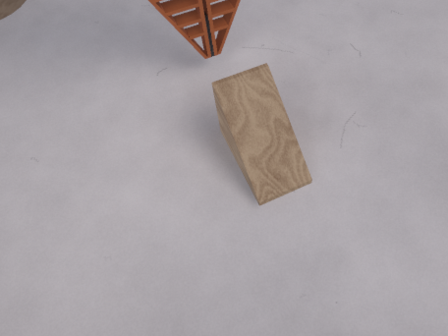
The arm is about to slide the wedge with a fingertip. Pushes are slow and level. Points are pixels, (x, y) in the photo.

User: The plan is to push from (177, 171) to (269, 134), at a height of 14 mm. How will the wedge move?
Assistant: It slides, and turns counterclockwise by about 30° (seen from above).
